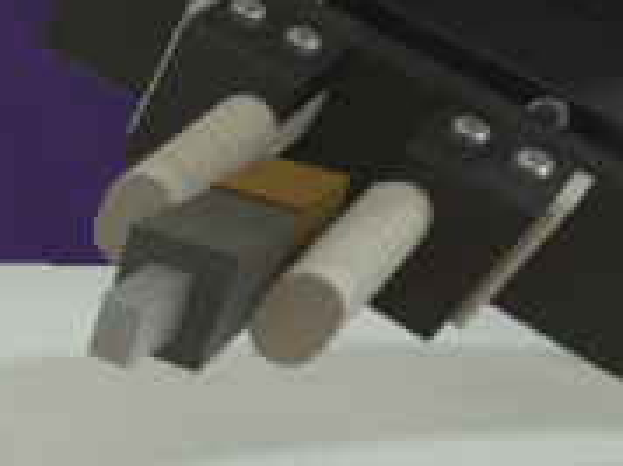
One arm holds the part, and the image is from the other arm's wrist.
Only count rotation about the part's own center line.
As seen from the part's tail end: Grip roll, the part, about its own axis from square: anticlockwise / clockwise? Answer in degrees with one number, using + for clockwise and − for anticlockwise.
15
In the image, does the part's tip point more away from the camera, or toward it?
Toward
